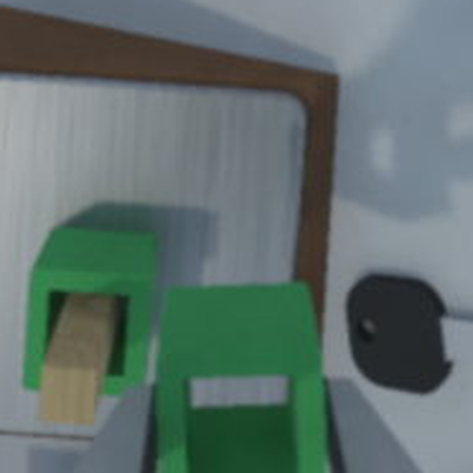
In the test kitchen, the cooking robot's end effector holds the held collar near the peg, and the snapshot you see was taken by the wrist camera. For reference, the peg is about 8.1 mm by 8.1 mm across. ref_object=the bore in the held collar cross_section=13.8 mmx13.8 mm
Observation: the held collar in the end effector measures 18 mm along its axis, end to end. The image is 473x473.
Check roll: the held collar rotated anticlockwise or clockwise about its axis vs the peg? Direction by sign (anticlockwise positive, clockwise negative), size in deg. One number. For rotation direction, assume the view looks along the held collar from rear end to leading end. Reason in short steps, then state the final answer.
Across its leading end, its midline runs from (166,358) to (310,353)
Matched to the peg, that would run from (166,351) to (310,361)
So it's rolled about 6° anticlockwise
=> 6
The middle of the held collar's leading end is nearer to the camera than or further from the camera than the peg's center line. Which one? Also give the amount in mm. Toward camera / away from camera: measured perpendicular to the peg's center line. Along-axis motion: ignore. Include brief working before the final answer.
Leading end at (238,356), peg at (67,396)
Gap along the axis ≈ 5.5 mm
Pushed straight on, it lands at (237,336)
Its miss has a component of 82.7 px nearer to the camera
Scale that way ≈ 6.78 px/mm
Offset = 82.7 / 6.78 = 12.2 mm
=> Nearer, 12.2 mm
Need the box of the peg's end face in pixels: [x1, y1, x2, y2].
[38, 366, 96, 425]
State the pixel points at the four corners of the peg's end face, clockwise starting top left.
(42,366), (96,370), (93,425), (38,421)
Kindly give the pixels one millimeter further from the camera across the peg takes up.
6.8
